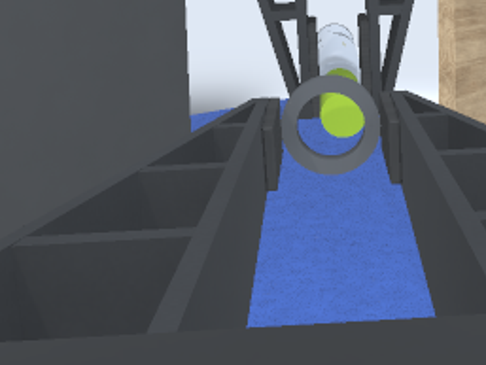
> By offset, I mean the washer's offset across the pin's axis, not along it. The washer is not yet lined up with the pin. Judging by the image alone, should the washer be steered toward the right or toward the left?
Toward the right
